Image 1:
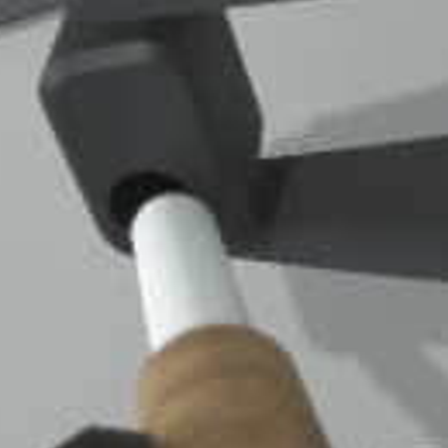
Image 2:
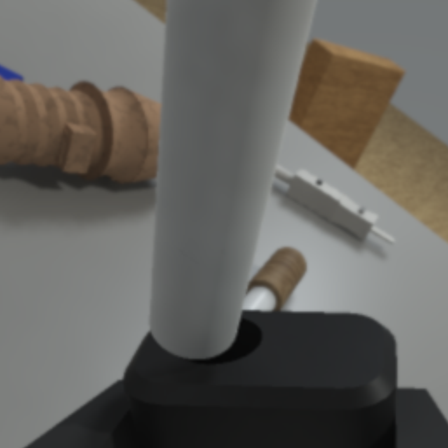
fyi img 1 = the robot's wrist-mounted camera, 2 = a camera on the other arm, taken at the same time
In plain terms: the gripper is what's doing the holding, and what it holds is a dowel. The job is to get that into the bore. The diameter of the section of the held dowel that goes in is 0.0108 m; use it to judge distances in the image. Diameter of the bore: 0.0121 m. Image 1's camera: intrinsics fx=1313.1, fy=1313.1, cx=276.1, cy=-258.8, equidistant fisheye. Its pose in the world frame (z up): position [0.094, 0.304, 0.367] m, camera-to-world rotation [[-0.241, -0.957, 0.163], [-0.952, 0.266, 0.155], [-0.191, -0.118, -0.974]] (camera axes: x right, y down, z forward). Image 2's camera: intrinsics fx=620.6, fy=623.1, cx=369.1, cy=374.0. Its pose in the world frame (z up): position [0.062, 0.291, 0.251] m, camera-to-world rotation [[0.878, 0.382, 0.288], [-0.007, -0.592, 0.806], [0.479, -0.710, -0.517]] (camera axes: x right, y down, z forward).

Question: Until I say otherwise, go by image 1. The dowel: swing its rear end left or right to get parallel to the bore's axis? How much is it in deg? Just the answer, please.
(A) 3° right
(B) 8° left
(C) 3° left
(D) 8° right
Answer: B
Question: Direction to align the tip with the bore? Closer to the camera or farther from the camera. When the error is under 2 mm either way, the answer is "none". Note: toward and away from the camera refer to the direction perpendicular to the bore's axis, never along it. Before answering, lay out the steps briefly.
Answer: Image 1: tip at [173, 230], bore at [152, 206]
Image 2: tip at [193, 328], bore at [217, 338]
Let g be the gap along the axis, d the offset away from image 1's camera, and s the offset to the right in image 1
s ≈ 3.3 mm
In image 1 it looks 2.6 mm out along the axis: 0.66 g + 0.76 d - 0.01 s = 2.6
In image 2 it looks -2.9 mm across the axis (right is positive): -0.72 d - 0.69 s = -2.9
Solving: g = 3.0 mm, d = 0.9 mm
Answer: none
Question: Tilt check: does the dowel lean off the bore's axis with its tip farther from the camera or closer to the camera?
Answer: farther
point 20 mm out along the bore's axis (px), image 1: [130, 309]
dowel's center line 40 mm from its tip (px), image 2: [238, 26]
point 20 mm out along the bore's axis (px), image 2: [196, 194]
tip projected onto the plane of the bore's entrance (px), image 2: [196, 348]
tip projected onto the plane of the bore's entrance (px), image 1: [176, 215]
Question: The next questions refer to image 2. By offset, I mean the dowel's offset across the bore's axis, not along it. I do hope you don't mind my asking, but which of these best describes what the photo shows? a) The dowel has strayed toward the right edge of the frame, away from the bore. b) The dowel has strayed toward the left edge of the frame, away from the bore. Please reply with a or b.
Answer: b
